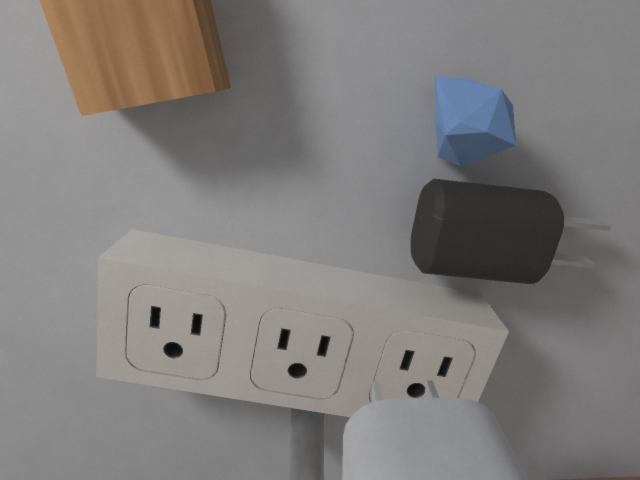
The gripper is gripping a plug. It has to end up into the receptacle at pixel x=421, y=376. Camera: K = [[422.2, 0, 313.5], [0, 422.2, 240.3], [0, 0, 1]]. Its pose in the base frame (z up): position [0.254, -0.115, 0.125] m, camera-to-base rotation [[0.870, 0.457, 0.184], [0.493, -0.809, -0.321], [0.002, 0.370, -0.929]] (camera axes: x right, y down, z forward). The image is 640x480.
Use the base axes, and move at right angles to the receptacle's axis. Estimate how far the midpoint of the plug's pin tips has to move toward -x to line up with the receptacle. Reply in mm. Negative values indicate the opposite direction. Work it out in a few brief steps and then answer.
Move to the right ≈ 8.2 mm, along [0.67, 0.74, 0.00]
Move away from the viewer ≈ 19.9 mm, along [0.74, -0.67, 0.00]
x: 8.2 × 0.67 + 19.9 × 0.74 = 20.2 mm
So: -20.2

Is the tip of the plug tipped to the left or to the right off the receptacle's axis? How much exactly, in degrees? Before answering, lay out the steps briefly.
Tip at (399, 407)
10 mm back along its center line: (408, 440)
If it were straight, that would be at (408, 440)
The difference has a component of 0.1 px to the right
At about 4.52 px/mm, that's 0.1 / 4.52 = 0.0 mm
Its tail end leans asin(0.0 / 10) = 0° that way
So: 0°

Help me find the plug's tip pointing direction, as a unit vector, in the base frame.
[0.00, 0.00, -1.00]

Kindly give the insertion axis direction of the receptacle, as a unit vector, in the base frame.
[0.00, 0.00, -1.00]

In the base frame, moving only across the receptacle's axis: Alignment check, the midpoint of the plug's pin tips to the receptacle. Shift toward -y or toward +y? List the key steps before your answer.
Move to the right ≈ 8.2 mm, along [0.67, 0.74, 0.00]
Move away from the viewer ≈ 19.9 mm, along [0.74, -0.67, 0.00]
y: 8.2 × 0.74 + 19.9 × -0.67 = -7.3 mm
So: -y

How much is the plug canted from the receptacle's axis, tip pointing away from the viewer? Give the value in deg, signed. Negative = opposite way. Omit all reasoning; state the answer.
0

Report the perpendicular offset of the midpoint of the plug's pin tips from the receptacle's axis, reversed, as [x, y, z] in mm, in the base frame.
[20.3, -7.2, 0.0]

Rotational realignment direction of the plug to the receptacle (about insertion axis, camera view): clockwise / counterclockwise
clockwise

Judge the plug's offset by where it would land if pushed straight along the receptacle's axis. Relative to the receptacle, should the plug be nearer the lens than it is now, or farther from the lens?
Farther

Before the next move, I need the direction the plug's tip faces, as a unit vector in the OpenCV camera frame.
[0.00, -0.37, 0.93]

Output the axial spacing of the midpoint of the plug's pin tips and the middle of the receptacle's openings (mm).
31.0 mm

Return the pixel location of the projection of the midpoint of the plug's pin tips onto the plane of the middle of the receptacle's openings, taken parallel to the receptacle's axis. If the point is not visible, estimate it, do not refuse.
(381, 333)
